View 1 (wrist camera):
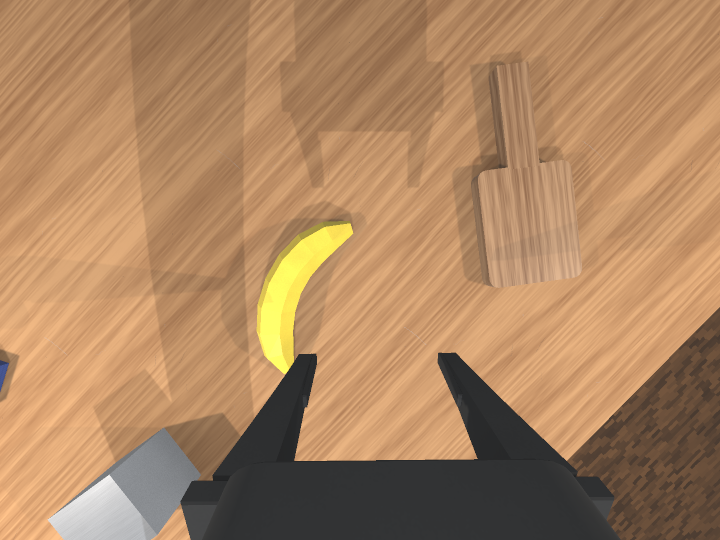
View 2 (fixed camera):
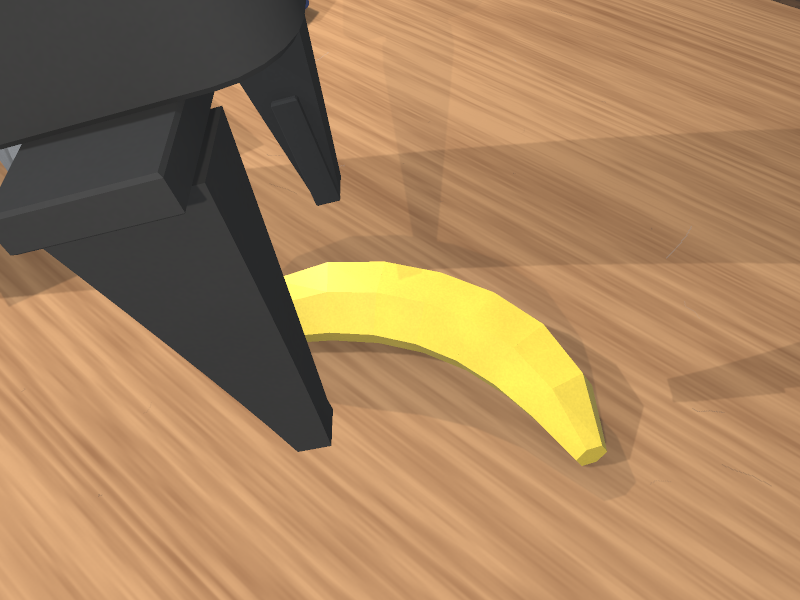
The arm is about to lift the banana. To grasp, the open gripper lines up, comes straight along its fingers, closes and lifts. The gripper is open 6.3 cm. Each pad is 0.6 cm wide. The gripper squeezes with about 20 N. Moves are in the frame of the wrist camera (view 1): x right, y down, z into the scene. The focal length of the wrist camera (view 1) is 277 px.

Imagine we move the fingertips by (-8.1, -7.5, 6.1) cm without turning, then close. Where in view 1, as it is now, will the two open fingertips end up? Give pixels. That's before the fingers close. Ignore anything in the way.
(220, 230) and (305, 230)

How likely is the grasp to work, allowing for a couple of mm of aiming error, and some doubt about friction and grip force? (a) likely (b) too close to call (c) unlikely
c

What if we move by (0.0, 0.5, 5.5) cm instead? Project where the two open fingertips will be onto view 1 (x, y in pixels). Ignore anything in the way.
(328, 340) and (416, 340)

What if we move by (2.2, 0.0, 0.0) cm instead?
(358, 358) and (479, 357)

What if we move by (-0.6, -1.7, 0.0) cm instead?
(305, 325) and (425, 325)

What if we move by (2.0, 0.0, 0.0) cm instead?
(354, 358) and (475, 357)
